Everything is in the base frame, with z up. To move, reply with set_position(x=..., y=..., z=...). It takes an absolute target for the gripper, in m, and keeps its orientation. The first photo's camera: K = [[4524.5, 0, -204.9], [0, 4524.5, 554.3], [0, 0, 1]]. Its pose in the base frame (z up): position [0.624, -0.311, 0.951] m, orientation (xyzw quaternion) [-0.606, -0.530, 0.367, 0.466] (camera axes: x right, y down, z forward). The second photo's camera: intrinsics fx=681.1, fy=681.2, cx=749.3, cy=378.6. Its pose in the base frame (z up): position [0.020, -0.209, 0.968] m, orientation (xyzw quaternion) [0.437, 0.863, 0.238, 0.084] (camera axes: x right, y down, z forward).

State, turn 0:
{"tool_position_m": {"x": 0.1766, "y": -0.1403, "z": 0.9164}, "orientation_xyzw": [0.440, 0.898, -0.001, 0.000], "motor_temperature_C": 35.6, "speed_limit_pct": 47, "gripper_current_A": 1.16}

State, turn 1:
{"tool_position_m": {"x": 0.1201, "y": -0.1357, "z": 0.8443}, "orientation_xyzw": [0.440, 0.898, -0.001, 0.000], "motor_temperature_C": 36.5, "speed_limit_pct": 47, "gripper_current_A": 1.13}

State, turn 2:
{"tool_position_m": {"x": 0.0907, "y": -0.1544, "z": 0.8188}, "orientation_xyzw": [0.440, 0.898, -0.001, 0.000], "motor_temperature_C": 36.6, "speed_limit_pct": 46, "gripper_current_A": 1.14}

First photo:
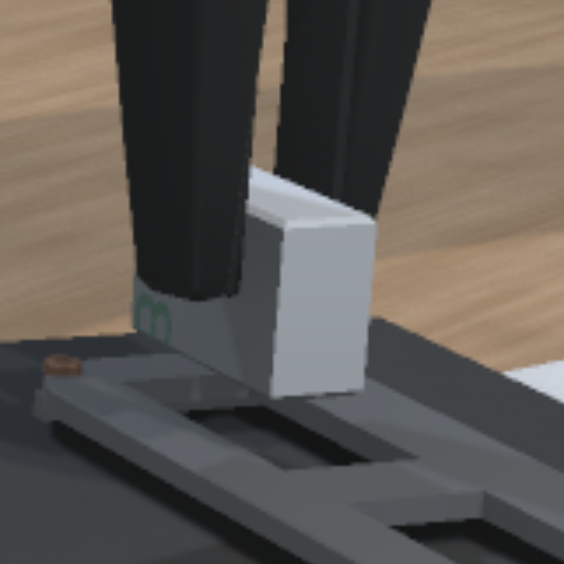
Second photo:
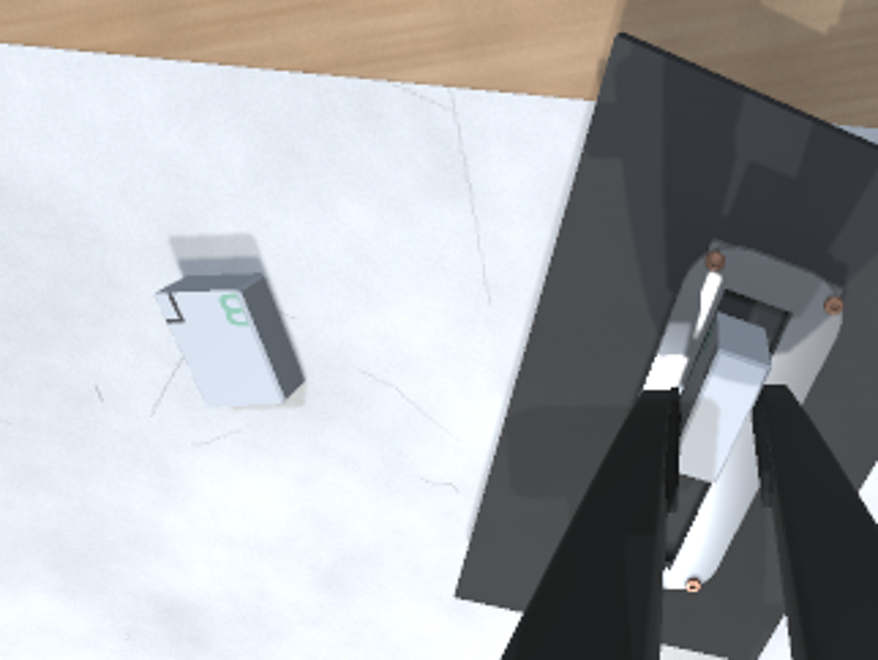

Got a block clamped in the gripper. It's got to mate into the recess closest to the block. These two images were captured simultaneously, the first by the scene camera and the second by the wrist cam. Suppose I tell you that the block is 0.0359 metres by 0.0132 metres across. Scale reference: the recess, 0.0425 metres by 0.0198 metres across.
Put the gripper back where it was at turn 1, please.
set_position(x=0.1201, y=-0.1357, z=0.8443)
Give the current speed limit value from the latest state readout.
46%
